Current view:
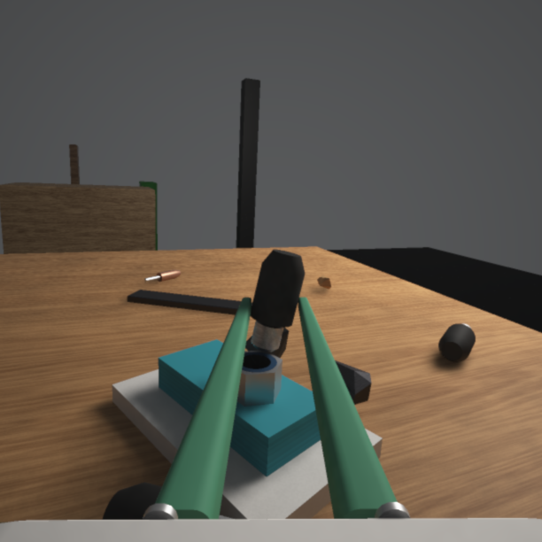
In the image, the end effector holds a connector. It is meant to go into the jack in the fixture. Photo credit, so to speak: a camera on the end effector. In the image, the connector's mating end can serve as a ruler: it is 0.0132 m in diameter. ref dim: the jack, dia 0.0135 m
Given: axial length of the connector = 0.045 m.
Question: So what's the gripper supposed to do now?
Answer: Tilt the connector's rear end 11° left and 4° towards the camera, pivoting on its tip. Shift the connector 3.5 mm left and 11.8 mm towards the camera. Then slide it straight in.
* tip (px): (263, 347)
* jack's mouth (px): (255, 361)
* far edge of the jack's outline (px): (255, 354)
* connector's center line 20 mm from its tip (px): (274, 306)
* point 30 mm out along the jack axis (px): (258, 294)
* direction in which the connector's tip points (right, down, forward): [-0.23, 0.97, 0.12]
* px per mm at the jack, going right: 2.3
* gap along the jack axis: 1.0 mm
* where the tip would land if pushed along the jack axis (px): (263, 349)
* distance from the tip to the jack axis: 12.3 mm
